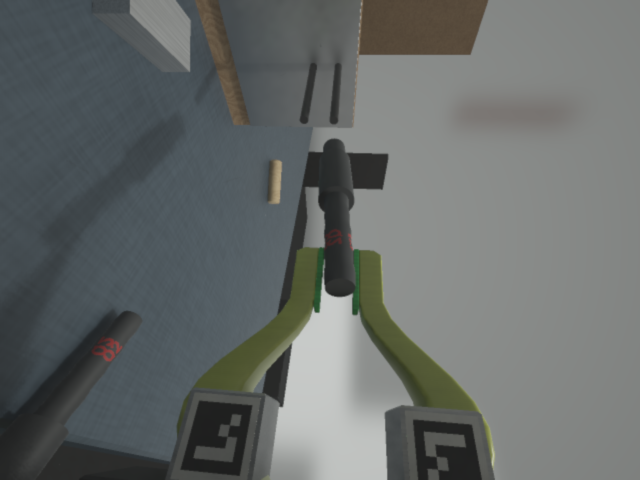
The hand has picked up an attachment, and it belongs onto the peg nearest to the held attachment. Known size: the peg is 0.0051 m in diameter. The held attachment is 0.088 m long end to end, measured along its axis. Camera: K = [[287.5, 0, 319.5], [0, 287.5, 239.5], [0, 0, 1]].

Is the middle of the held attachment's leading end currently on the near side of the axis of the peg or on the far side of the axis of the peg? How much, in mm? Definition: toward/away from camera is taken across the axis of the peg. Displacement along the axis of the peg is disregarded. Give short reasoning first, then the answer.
Leading end at (333, 148), peg at (333, 120)
Gap along the axis ≈ 26.6 mm
Pushed straight on, it lands at (336, 117)
Its miss has a component of 3.1 px to the near side
Scale that way ≈ 1.6 px/mm
Offset = 3.1 / 1.6 = 1.9 mm
Final answer: 1.9 mm to the near side
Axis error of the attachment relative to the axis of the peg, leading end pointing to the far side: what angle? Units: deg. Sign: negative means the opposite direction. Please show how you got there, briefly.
Leading end at (333, 148)
50 mm back along its center line: (336, 208)
If it were straight, that would be at (328, 227)
The difference has a component of 17.1 px to the near side
At about 1.54 px/mm, that's 17.1 / 1.54 = 11.1 mm
Its back end leans asin(11.1 / 50) = 13° that way, so its leading end points to the far side
Final answer: 13
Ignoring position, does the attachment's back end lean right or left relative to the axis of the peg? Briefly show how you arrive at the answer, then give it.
Leading end at (333, 148)
50 mm back along its center line: (336, 208)
If it were straight, that would be at (328, 227)
The difference has a component of 6.6 px right
At about 2.5 px/mm, that's 6.6 / 2.5 = 2.6 mm
Its back end leans asin(2.6 / 50) = 3° that way, so its leading end points left
Final answer: right
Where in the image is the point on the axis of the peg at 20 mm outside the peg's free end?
(331, 143)
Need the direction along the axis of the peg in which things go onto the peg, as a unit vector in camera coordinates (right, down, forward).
[0.08, -0.83, 0.55]
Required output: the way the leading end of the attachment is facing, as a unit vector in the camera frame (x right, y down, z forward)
[0.02, -0.69, 0.72]
